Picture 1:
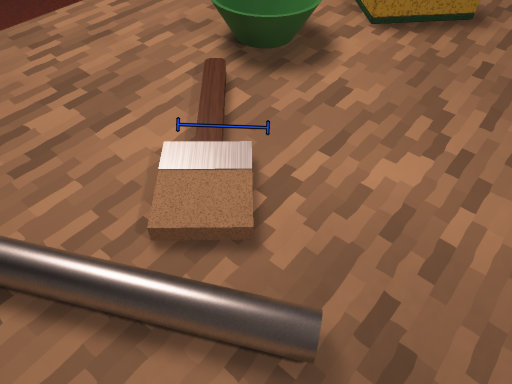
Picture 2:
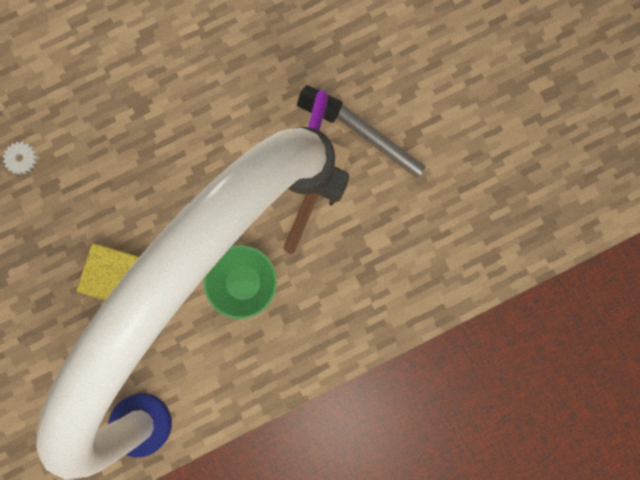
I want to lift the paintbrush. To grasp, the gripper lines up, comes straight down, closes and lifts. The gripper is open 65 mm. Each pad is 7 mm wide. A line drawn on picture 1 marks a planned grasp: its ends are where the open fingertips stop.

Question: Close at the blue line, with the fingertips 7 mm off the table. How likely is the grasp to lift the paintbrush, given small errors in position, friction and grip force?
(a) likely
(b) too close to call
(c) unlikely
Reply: a
